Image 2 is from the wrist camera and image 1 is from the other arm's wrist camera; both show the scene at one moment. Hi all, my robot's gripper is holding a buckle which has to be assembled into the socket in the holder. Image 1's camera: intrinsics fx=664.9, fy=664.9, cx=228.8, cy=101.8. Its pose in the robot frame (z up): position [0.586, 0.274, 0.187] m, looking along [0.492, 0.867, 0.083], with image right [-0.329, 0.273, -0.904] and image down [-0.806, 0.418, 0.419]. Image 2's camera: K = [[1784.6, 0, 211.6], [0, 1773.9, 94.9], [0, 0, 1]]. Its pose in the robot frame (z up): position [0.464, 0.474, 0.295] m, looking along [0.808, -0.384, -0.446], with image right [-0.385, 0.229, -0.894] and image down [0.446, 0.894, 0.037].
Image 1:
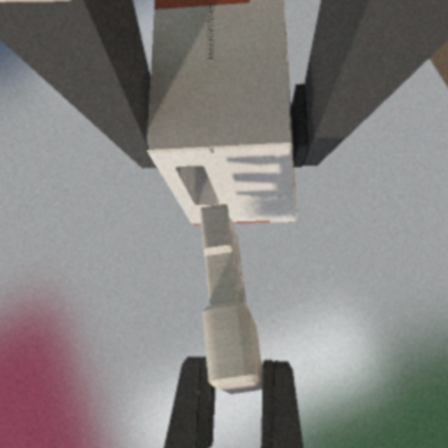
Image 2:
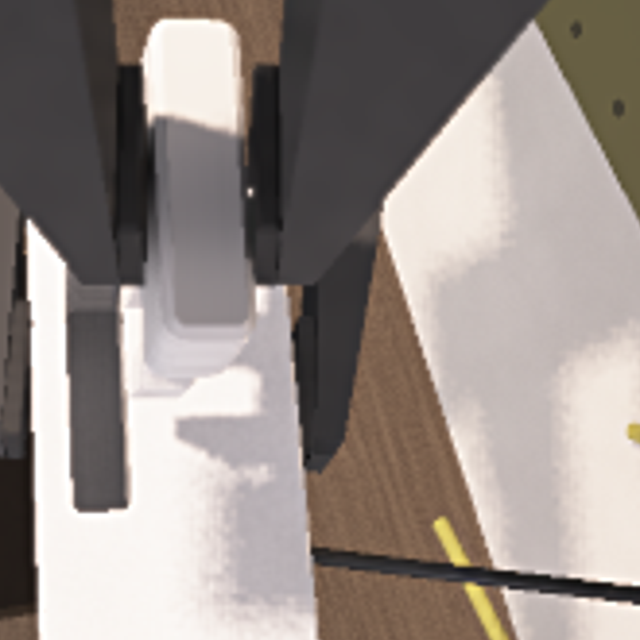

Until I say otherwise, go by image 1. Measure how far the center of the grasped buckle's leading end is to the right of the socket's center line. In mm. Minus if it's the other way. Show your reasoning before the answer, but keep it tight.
Leading end at (220, 222), socket at (198, 187)
Gap along the axis ≈ 11.4 mm
Pushed straight in, it lands at (219, 175)
Its miss has a component of 20.9 px to the right
Scale that way ≈ 4.18 px/mm
Offset = 20.9 / 4.18 = 5.0 mm
Answer: 5.0

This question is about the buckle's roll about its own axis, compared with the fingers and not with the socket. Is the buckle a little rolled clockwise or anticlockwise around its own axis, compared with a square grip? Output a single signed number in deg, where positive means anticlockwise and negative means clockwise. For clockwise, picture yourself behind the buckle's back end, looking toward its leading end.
3

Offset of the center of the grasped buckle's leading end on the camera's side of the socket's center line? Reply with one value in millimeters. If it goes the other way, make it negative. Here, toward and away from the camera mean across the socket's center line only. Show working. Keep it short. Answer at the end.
Image 1: leading end at (220, 222), socket at (198, 187)
Image 2: leading end at (149, 285), socket at (96, 382)
Let g be the gap along the axis, d the offset away from image 1's camera, and s the offset to the right in image 1
s ≈ 5.0 mm
In image 1 it looks 8.0 mm out along the axis: 0.95 g + 0.32 d - 0.01 s = 8.0
In image 2 it looks 10.8 mm out along the axis: 0.26 g - 0.96 d - 0.07 s = 10.8
Solving: g = 11.4 mm, d = -8.5 mm
Answer: 8.5

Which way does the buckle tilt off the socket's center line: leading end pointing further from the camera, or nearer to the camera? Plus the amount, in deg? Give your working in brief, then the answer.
If it were straight, the buckle would be seen about 74° from end-on
It's seen about 73° from end-on
Its back end leans 74 - 73 = 1° nearer to the camera, so its leading end points further from the camera
Answer: further, 1°

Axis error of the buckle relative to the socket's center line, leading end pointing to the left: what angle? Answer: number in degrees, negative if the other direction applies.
7

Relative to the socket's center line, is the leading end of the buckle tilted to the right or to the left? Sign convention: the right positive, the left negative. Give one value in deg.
-7
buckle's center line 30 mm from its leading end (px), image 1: (237, 363)
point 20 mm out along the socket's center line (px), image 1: (198, 269)
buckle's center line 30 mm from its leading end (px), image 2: (195, 188)
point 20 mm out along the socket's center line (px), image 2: (98, 333)
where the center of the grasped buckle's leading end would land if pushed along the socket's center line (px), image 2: (146, 315)

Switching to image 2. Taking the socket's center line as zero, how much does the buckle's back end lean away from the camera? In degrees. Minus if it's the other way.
1

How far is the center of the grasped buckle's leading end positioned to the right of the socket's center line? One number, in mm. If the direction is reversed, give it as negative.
5.2

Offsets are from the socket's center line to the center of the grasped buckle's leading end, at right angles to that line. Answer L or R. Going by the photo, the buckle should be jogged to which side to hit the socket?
L
